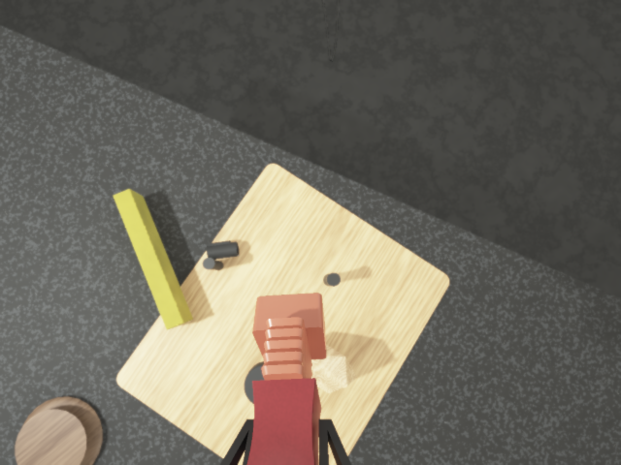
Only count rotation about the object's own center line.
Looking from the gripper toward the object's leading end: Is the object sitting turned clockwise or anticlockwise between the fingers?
anticlockwise
